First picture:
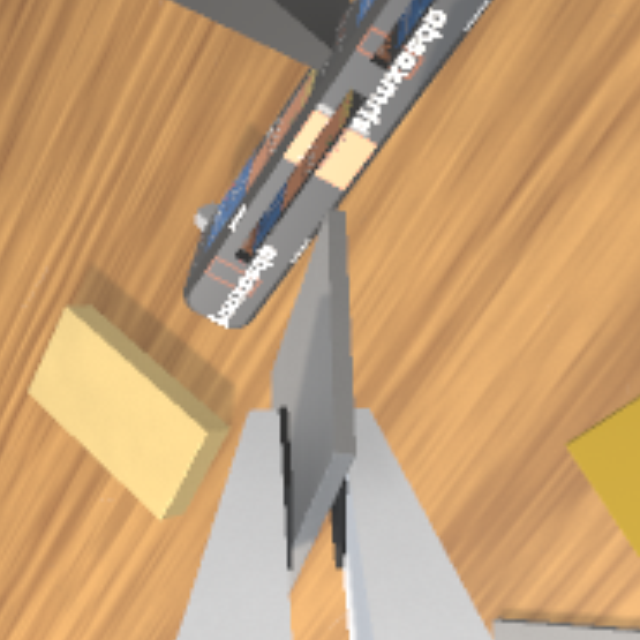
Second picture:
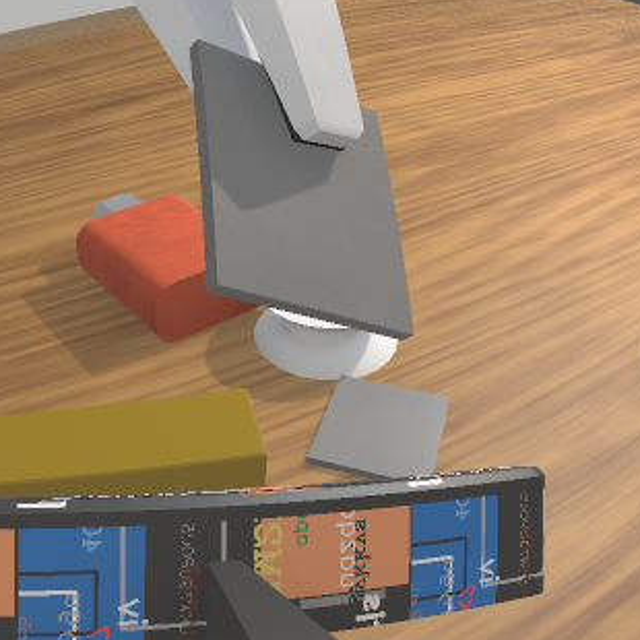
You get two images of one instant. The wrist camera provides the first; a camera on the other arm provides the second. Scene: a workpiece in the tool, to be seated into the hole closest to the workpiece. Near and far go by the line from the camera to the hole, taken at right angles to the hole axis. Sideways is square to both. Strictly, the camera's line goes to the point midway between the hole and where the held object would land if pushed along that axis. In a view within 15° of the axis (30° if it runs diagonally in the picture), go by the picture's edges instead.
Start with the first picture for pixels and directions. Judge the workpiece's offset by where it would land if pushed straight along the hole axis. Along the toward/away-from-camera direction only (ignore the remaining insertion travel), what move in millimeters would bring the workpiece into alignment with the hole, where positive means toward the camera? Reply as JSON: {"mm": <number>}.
{"mm": 5.1}
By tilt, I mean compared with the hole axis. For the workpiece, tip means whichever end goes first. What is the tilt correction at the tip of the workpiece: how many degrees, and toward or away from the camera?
9° away from the camera
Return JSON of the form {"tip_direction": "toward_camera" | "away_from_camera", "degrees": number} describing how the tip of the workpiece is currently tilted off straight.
{"tip_direction": "toward_camera", "degrees": 9}
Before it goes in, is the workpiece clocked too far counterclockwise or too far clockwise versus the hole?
counterclockwise
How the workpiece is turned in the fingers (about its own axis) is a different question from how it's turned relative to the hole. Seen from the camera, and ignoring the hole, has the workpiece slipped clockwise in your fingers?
Yes
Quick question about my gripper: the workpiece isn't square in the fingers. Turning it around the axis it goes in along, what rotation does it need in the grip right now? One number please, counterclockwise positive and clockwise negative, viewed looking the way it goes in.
12°
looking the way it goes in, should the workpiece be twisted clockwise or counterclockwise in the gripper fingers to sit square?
counterclockwise
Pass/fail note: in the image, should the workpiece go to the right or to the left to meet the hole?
To the left
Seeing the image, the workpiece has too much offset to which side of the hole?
The right
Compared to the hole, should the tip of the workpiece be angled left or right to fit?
Right.
